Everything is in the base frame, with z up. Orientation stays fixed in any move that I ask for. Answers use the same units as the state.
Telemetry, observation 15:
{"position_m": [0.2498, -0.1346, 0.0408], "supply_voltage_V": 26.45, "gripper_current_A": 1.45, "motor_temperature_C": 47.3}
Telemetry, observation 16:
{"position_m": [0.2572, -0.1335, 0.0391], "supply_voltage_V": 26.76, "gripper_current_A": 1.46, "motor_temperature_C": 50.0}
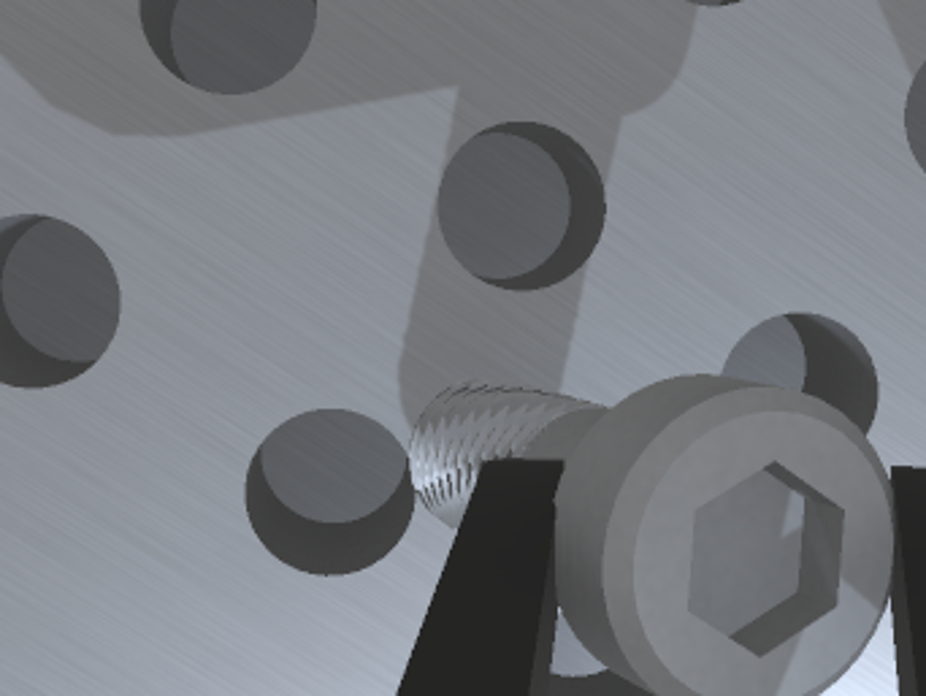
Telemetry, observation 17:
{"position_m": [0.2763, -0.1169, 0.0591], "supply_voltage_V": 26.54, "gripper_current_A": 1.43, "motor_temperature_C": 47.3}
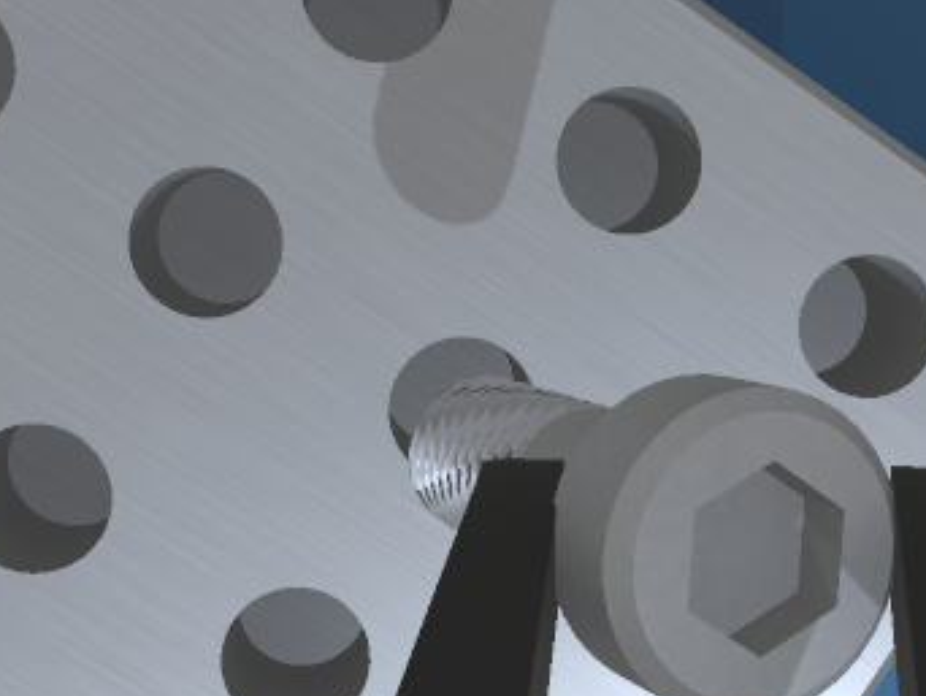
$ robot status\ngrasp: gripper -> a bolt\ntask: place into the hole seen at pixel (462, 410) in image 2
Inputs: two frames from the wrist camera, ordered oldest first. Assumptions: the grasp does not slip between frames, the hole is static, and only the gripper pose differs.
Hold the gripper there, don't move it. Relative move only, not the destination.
[0.0000, 0.0000, 0.0000]

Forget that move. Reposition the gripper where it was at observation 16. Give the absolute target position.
[0.2572, -0.1335, 0.0391]
